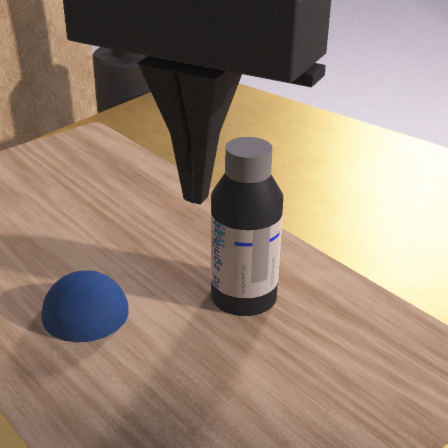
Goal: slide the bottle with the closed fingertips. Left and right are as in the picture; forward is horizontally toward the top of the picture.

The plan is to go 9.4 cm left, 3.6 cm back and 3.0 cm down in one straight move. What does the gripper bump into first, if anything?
Nothing
